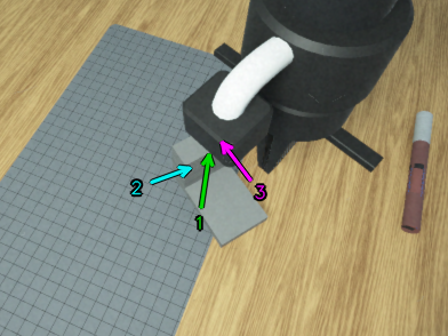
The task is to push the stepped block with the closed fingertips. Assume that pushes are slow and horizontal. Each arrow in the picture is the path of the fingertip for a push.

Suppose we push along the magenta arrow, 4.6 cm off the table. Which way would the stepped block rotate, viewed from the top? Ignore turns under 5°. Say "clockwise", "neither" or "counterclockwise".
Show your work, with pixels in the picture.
The push goes from (250, 179) to (222, 143).
In the picture, it goes mostly up.
The center of mass is at (209, 172). Projected to the push's height, it's at (210, 160).
The push's line passes right of the center of mass.
Pushing up, right of the center of mass, turns it counterclockwise.
Answer: counterclockwise
